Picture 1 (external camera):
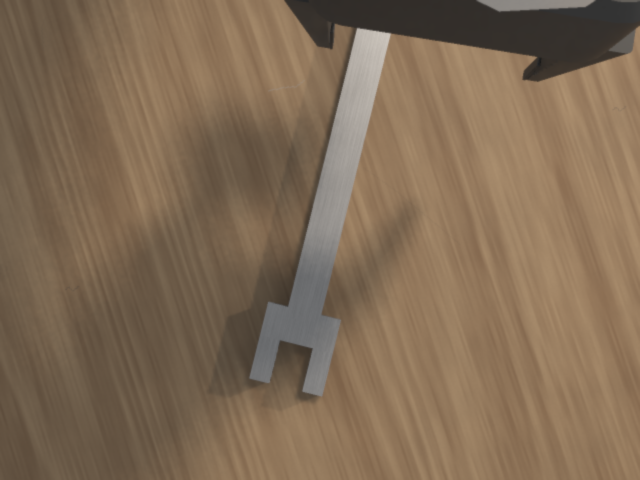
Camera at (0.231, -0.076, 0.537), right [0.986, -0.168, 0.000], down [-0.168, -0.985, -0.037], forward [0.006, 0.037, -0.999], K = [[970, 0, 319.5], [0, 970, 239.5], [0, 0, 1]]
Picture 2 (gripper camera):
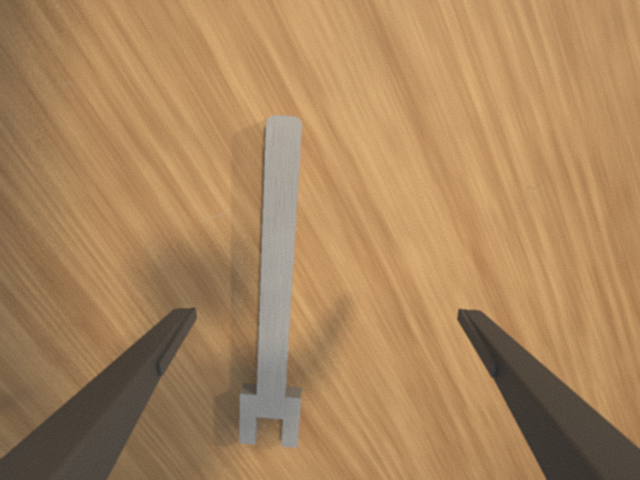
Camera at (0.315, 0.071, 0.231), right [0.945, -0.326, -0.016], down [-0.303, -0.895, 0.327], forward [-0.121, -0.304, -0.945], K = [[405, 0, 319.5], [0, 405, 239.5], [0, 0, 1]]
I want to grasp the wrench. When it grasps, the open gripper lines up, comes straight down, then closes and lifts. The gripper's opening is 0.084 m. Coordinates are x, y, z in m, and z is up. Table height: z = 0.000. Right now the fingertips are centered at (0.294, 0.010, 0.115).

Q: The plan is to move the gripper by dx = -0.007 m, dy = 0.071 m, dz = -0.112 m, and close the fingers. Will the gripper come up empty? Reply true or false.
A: true

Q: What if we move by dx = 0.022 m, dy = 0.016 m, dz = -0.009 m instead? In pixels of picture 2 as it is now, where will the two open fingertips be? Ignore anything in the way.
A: (244, 238) and (504, 238)

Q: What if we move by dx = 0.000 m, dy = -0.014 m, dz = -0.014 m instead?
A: (225, 325) and (455, 326)

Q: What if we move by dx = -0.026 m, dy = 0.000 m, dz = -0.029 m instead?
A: (160, 294) and (371, 295)

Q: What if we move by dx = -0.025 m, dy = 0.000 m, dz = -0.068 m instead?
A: (193, 257) and (364, 258)

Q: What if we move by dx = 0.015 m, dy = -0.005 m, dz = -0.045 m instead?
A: (265, 258) and (462, 259)

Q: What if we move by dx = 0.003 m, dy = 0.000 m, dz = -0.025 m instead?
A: (224, 276) and (445, 277)

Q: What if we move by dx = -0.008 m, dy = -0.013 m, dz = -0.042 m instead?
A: (222, 295) and (417, 296)
